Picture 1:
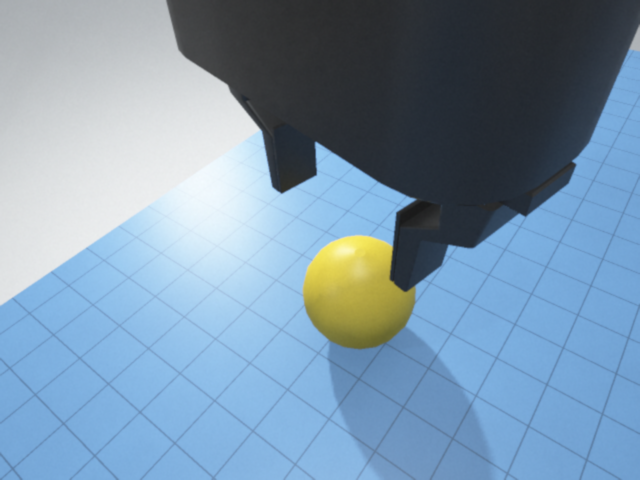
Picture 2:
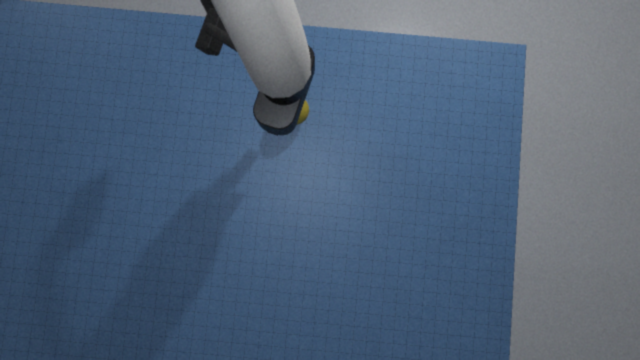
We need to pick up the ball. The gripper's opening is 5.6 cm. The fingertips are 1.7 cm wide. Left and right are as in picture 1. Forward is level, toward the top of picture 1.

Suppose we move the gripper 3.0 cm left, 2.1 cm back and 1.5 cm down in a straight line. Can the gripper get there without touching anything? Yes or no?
Yes
